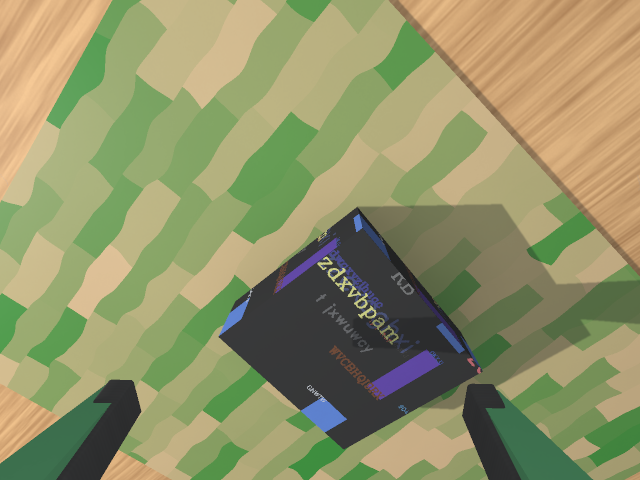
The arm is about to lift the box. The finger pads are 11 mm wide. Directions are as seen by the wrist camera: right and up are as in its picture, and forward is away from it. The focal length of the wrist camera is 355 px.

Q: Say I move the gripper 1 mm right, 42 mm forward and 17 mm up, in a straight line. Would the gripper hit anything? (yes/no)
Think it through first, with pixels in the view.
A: Path of the gripper's tip: (299, 398) to (307, 316)
Height above the table: 63 mm to 18 mm
After 36 mm, a finger hits the box at (436, 317).
Answer: yes

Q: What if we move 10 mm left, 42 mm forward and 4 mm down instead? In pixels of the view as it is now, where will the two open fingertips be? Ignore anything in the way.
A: (164, 363) and (401, 366)
